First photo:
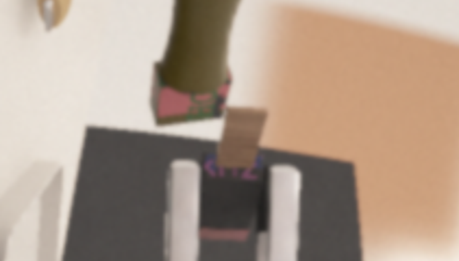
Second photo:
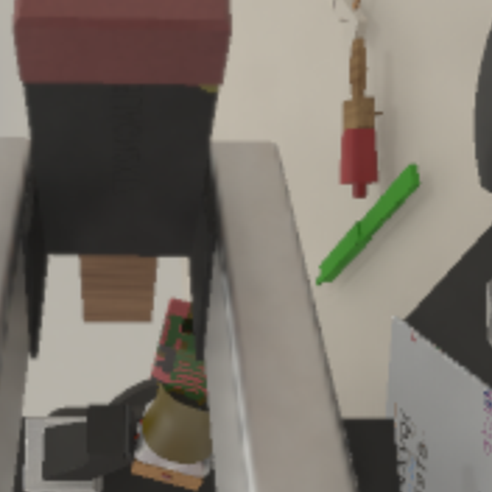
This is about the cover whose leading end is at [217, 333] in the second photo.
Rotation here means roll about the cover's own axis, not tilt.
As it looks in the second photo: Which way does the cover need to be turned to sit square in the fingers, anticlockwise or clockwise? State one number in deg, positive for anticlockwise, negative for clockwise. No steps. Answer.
13
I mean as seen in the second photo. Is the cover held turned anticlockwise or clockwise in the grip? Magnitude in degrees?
clockwise, 13°
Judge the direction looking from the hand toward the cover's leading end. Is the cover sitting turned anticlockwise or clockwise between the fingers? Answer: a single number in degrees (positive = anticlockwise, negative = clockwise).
13
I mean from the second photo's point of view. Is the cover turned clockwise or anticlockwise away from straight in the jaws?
clockwise
